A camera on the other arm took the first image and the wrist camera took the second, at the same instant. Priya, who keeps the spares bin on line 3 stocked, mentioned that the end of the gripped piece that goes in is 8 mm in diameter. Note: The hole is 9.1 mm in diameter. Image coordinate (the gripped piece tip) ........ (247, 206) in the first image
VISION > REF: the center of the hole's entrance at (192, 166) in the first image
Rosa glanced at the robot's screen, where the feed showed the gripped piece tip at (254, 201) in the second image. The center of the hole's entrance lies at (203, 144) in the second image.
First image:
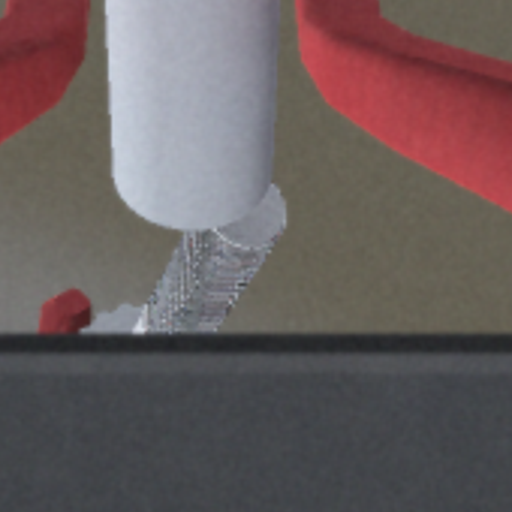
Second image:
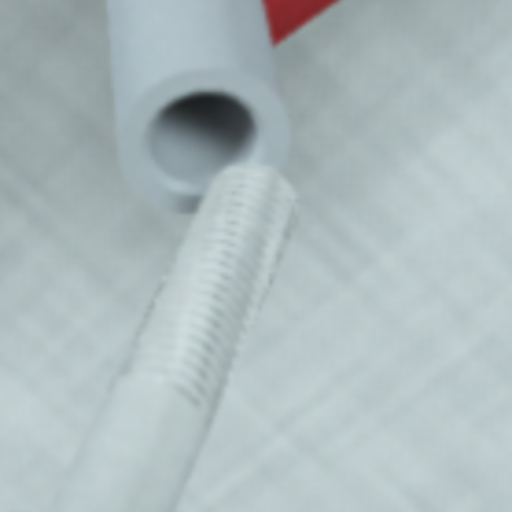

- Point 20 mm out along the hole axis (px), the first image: (192, 312)
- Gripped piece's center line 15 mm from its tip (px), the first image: (207, 273)
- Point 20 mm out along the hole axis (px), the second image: (226, 293)
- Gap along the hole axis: 4.1 mm
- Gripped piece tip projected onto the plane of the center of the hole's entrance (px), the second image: (249, 173)
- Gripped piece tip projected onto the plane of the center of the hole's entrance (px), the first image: (248, 174)

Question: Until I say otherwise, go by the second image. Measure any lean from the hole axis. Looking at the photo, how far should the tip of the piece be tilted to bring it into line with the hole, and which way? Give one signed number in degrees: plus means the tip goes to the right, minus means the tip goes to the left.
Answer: -21°

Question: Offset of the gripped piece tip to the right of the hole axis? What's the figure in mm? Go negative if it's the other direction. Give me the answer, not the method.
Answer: 3.3

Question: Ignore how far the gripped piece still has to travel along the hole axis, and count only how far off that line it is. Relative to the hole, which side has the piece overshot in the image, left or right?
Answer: Right

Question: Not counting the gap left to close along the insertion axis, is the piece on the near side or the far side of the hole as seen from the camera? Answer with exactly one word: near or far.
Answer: far

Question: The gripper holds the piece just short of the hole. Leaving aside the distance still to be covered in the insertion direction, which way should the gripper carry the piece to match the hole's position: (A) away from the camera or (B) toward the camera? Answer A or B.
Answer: B
